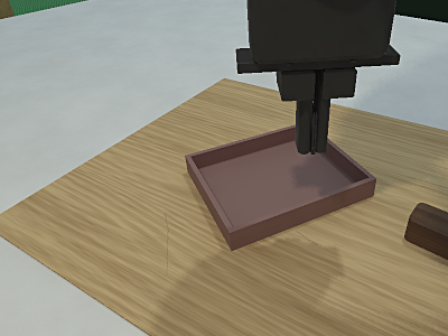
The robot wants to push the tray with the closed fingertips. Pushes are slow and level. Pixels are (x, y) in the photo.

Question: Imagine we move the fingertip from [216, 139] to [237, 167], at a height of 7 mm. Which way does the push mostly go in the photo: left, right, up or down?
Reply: down

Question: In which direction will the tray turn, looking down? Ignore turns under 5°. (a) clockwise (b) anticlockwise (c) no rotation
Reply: b
